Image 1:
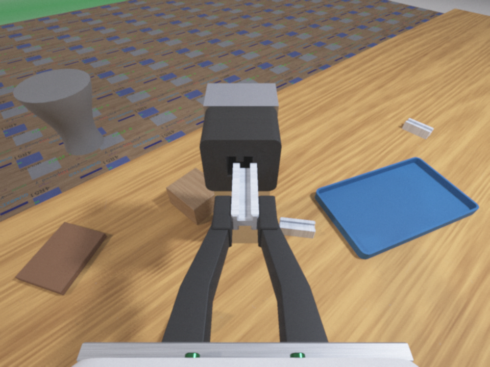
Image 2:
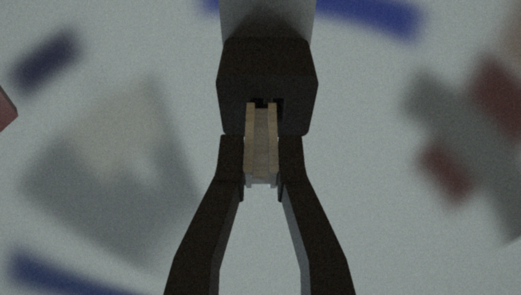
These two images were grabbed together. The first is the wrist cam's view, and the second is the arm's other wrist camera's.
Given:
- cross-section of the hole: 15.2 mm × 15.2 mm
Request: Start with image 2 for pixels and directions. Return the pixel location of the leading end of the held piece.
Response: [261, 111]

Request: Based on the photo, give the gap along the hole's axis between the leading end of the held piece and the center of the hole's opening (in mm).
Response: 2.0 mm

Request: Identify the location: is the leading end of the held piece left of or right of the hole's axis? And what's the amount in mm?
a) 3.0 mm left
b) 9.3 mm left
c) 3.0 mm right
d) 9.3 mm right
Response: a

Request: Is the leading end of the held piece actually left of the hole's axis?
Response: Yes

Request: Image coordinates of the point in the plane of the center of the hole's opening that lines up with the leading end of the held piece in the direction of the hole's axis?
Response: [261, 108]

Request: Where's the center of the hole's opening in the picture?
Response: [267, 110]

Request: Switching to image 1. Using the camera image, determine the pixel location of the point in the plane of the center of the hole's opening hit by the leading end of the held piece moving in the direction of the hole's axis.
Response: [244, 168]

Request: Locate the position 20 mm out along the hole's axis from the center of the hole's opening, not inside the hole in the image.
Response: [239, 192]

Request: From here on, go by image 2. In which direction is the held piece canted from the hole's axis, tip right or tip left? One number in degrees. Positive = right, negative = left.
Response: 0.0

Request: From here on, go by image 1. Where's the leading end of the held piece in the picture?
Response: [244, 170]

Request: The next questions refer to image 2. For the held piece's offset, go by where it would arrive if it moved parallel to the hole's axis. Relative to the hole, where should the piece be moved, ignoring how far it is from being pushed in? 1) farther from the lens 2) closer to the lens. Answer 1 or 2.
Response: 1

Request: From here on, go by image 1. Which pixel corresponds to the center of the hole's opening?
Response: [239, 166]

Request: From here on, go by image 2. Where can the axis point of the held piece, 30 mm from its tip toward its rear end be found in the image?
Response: [260, 164]

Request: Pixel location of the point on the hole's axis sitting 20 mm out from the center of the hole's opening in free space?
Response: [268, 143]

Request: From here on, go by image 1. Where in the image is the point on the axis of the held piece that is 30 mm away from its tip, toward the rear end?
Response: [244, 211]
